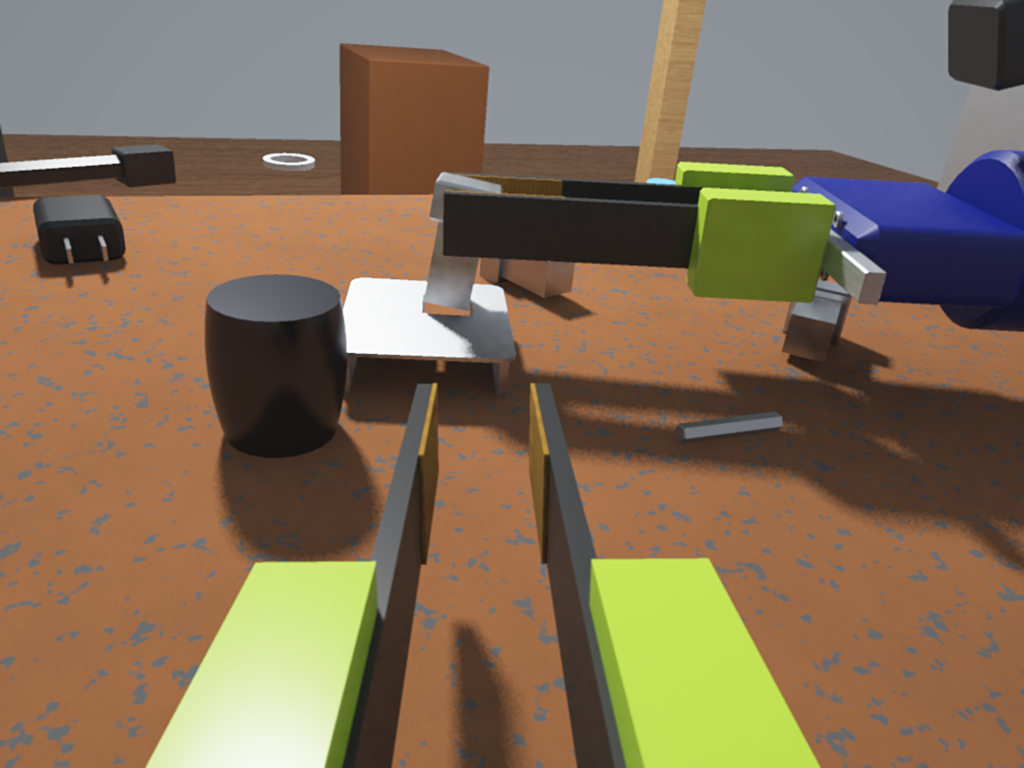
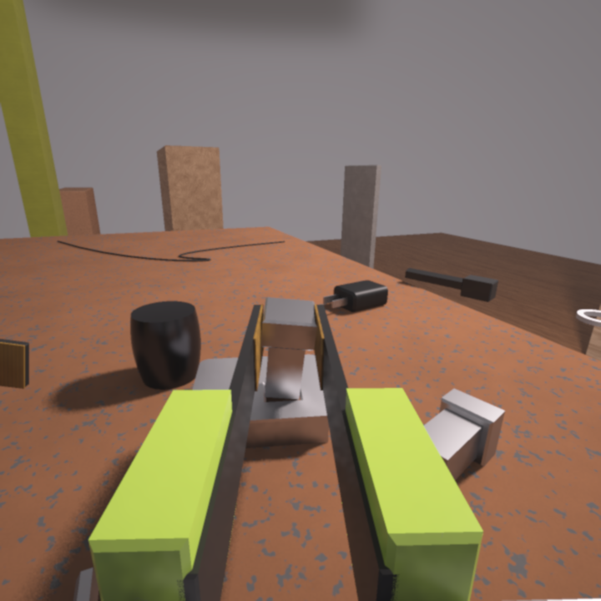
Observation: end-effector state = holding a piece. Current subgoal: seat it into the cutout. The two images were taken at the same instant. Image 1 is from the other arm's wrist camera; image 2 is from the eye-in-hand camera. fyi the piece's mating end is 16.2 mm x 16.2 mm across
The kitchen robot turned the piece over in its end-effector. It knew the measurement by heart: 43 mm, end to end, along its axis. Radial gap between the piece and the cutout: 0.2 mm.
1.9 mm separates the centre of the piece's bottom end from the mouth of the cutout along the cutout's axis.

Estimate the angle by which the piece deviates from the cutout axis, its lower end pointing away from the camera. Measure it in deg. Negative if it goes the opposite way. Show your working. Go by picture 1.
Lower end at (447, 299)
30 mm back along its center line: (463, 219)
If it were straight, that would be at (451, 219)
The difference has a component of 1.9 px farther from the camera
At about 0.78 px/mm, that's 1.9 / 0.78 = 2.4 mm
Its upper end leans asin(2.4 / 30) = 5° that way, so its lower end points closer to the camera
Final answer: -5
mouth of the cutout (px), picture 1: (447, 304)
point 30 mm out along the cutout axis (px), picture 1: (451, 224)
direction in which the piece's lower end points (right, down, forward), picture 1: [-0.22, 0.91, 0.36]
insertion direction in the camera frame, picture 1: [-0.09, 0.89, 0.45]
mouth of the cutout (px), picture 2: (282, 390)
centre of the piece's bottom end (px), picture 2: (282, 386)
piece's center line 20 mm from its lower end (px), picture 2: (285, 352)
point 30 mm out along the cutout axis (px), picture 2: (282, 334)
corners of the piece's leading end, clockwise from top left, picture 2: (266, 375), (298, 377), (298, 399), (264, 397)
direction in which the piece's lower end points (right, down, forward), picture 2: [-0.10, 0.89, 0.44]
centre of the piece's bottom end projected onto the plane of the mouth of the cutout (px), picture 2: (282, 390)
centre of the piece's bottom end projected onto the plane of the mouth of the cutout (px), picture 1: (447, 304)
